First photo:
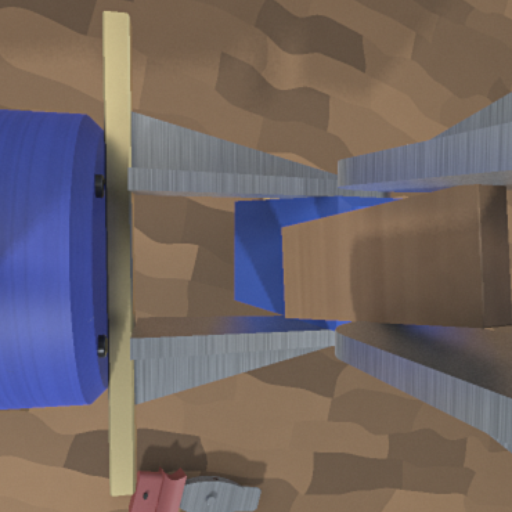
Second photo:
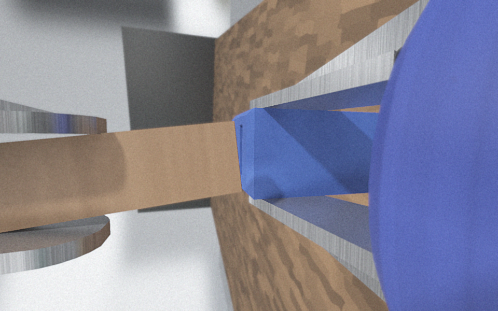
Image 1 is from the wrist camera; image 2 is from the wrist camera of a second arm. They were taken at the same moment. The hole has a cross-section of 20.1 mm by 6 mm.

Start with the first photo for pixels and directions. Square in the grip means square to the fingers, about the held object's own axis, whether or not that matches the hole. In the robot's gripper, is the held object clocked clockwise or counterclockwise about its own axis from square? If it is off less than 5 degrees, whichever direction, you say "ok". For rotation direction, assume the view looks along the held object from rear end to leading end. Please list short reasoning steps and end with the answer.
Across its leading end, its midline runs from [292, 227] to [296, 317]
Square in the fingers, that would run from [292, 227] to [296, 317]
So it's rolled about 0°
So: ok
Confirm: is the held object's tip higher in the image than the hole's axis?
no
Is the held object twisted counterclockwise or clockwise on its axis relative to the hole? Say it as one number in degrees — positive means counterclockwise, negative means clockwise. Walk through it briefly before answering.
Across its leading end, its midline runs from [292, 227] to [296, 317]
Matched to the hole, that would run from [292, 227] to [296, 317]
So it's rolled about 0°
So: 0
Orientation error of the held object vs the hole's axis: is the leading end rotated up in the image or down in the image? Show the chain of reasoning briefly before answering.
Leading end at [294, 272]
50 mm back along its center line: [440, 259]
If it were straight, that would be at [443, 298]
The difference has a component of 38.2 px up in the image
At about 6.66 px/mm, that's 38.2 / 6.66 = 5.7 mm
Its rear end leans asin(5.7 / 50) = 7° that way, so its leading end points down in the image
So: down
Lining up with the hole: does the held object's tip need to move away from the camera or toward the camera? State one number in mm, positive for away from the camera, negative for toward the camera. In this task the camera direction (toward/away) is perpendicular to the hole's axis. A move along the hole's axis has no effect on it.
28.6
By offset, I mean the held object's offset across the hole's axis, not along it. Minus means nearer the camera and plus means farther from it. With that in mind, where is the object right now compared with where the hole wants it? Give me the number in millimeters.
-28.6 mm
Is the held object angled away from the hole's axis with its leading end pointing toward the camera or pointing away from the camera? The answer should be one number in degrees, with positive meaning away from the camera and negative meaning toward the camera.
1
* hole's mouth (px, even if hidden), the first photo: [384, 267]
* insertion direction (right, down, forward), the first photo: [-0.52, -0.08, 0.85]
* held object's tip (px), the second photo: [236, 155]
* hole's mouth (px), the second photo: [240, 150]
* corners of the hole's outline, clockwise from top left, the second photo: [239, 125], [242, 124], [241, 175], [238, 173]
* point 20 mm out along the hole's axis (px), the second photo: [190, 150]
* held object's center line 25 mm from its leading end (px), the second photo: [141, 168]
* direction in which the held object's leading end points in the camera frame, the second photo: [0.96, -0.13, 0.24]
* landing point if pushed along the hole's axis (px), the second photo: [261, 155]
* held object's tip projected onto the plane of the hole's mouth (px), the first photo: [279, 269]
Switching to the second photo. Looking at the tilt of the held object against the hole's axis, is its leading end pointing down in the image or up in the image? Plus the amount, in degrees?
7 degrees up
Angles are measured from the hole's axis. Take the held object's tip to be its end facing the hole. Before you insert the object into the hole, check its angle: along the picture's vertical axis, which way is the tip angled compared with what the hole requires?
Up
